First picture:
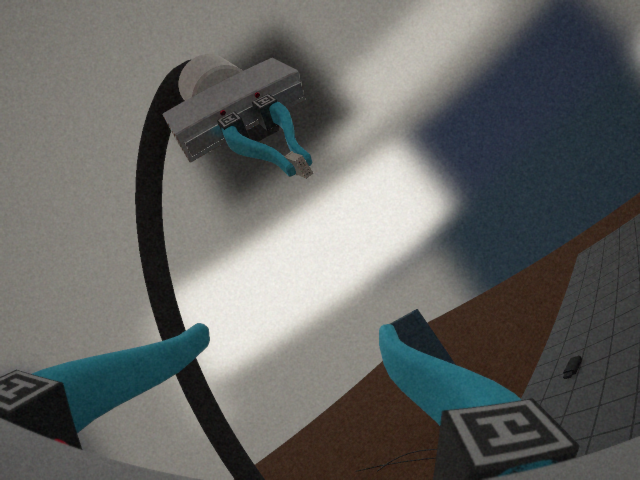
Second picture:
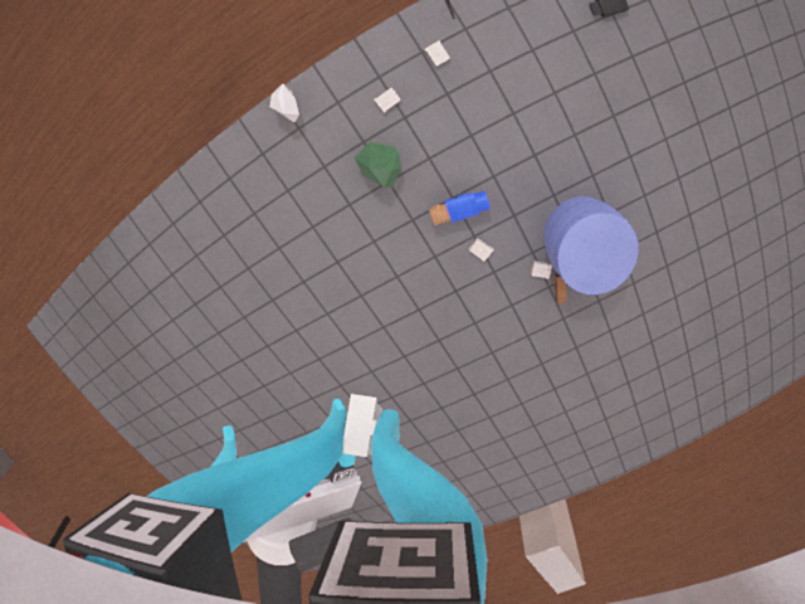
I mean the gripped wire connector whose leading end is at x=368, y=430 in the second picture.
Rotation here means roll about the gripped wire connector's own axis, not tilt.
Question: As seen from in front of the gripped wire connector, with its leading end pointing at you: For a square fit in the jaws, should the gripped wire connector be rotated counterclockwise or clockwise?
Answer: Clockwise
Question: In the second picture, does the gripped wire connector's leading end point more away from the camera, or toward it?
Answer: Away
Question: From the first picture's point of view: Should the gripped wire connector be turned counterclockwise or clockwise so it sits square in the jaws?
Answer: Clockwise
